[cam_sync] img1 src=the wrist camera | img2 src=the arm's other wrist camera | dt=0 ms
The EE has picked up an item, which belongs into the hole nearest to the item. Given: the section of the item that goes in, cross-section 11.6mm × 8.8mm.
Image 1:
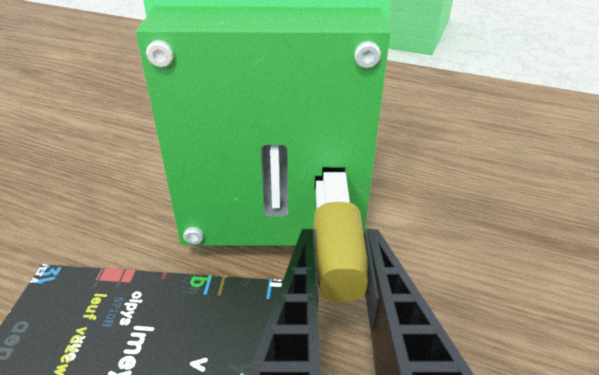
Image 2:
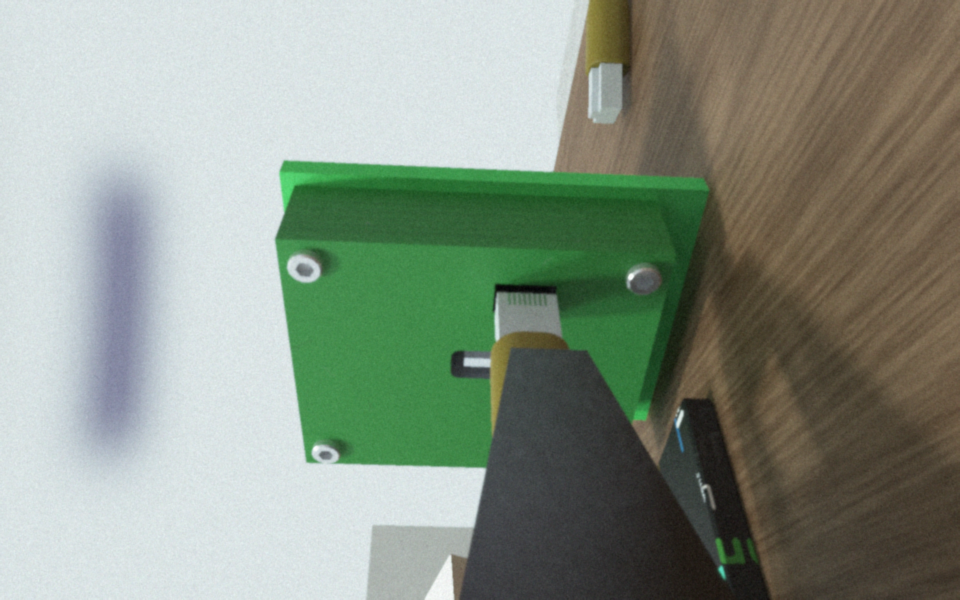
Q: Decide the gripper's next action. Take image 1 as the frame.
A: It's lined up and straight, so push it straight in.
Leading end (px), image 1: (333, 187)
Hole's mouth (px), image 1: (332, 182)
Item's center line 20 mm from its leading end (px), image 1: (337, 230)
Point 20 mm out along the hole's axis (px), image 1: (337, 225)
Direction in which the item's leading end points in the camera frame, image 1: [0.00, -0.63, 0.78]
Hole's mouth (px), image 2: (524, 299)
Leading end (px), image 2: (525, 305)
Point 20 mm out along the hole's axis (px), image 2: (530, 367)
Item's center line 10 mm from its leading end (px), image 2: (528, 338)
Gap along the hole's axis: 2.2 mm
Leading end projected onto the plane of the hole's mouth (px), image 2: (524, 299)
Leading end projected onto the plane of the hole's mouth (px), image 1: (333, 182)
